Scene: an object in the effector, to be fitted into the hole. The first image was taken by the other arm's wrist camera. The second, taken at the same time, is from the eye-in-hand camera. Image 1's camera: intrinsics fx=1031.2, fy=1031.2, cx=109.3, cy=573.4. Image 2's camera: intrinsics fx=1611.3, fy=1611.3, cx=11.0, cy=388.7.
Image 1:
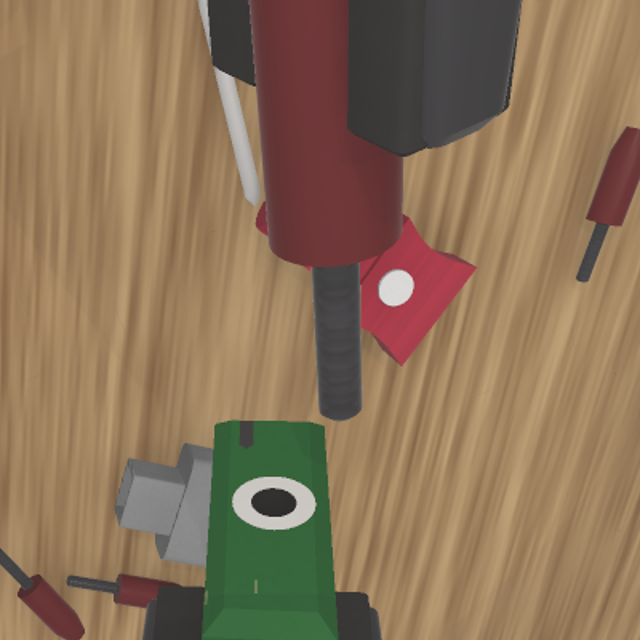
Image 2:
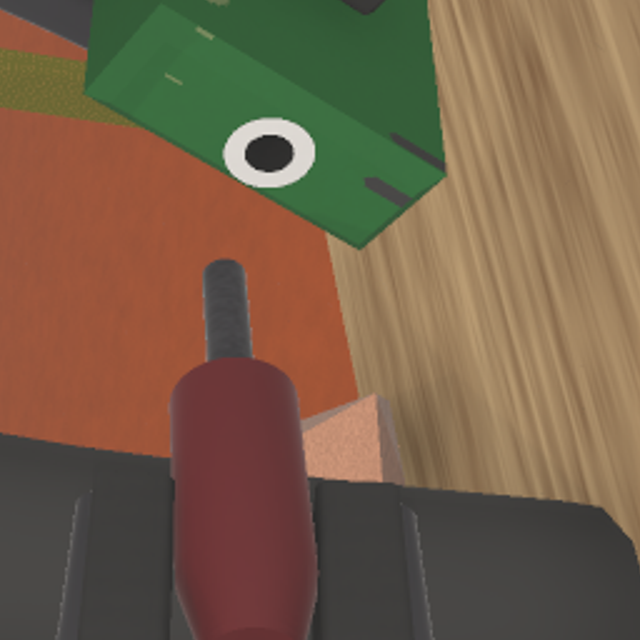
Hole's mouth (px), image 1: (273, 502)
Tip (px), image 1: (340, 412)
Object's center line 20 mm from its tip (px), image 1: (333, 210)
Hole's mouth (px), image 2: (269, 153)
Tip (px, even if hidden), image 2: (223, 271)
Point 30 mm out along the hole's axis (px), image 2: (270, 390)
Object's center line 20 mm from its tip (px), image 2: (234, 421)
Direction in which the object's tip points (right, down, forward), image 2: [0.05, -0.67, 0.74]
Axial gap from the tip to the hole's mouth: 12 mm
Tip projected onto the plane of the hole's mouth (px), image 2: (225, 184)
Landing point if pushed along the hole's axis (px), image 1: (329, 510)

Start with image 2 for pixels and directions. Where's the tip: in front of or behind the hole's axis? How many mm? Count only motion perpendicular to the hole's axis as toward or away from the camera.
Behind, 4 mm

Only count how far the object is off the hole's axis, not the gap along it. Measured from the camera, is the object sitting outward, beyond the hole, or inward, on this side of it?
Outward

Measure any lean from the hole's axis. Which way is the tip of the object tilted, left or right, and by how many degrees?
Left, 4 degrees

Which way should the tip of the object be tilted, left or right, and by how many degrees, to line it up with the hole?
Right, 4 degrees

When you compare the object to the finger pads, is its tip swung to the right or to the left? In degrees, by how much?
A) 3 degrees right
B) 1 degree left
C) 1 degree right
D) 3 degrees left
D

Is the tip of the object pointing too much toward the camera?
No

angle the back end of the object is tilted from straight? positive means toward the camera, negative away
+6°

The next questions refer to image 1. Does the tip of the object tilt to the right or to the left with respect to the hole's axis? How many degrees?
Right, 7 degrees

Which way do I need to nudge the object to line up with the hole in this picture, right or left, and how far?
Left, 6 mm

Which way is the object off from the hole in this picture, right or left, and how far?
Right, 6 mm
